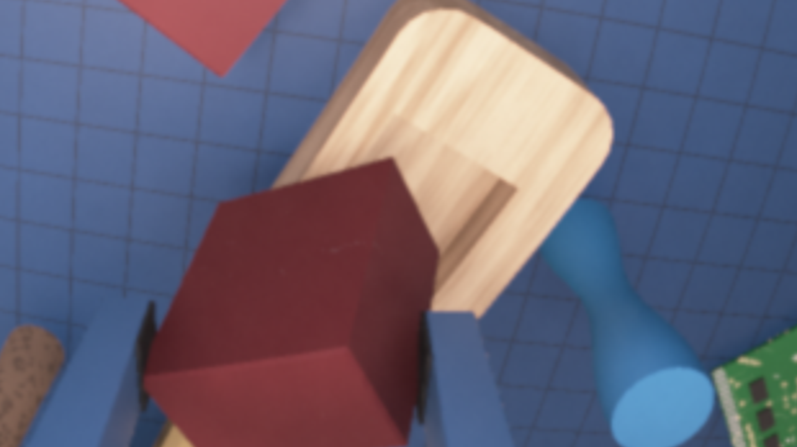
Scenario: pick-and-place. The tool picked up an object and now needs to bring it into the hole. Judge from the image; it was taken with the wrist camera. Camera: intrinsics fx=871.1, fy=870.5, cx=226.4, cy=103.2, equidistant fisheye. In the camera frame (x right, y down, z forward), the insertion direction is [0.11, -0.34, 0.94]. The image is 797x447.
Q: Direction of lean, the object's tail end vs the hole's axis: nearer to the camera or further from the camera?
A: further
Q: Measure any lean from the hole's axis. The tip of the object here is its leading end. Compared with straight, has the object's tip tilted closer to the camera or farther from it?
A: Closer to the camera.
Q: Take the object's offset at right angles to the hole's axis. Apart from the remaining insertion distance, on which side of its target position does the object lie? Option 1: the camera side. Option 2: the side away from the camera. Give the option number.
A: 1
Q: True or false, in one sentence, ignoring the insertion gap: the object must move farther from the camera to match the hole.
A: True, it must move farther from the camera.
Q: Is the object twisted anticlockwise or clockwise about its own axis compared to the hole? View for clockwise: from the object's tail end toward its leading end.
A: clockwise
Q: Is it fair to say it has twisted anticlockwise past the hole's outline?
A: No
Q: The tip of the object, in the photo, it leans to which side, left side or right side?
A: right
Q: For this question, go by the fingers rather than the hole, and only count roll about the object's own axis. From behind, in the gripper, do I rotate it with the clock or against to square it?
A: with
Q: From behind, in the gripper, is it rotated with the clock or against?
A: against
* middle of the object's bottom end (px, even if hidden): [329, 225]
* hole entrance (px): [396, 236]
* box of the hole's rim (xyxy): [276, 112, 519, 343]
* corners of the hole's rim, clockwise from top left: [394, 112], [519, 188], [396, 343], [276, 279]
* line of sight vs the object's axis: 42°
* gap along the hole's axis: 8.3 mm
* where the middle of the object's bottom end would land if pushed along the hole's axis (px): [329, 208]
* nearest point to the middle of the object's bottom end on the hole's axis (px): [398, 254]
